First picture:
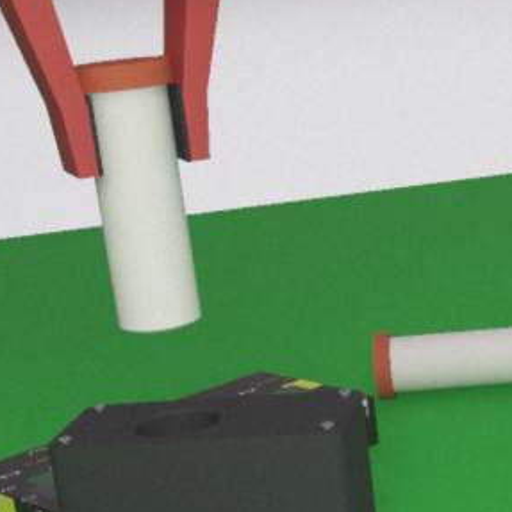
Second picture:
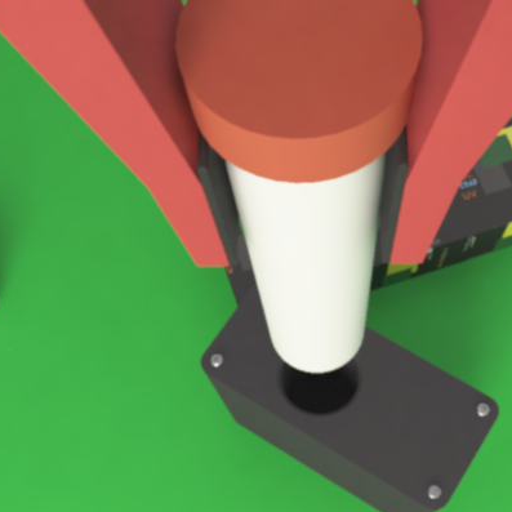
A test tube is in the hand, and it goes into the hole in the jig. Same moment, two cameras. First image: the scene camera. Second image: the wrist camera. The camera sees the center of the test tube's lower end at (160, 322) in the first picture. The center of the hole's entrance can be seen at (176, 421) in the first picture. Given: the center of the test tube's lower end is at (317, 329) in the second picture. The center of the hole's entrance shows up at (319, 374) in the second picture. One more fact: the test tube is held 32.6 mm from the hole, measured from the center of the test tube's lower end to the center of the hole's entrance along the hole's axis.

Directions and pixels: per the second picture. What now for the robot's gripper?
It's lined up and straight, so guide it straight in.
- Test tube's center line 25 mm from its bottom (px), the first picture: (148, 244)
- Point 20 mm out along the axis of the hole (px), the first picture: (167, 361)
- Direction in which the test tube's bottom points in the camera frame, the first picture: [0.09, 0.95, 0.31]
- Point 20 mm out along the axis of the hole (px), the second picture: (318, 349)
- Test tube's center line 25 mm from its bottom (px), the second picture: (314, 279)
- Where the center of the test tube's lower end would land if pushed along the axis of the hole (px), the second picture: (319, 374)
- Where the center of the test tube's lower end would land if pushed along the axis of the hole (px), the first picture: (176, 421)
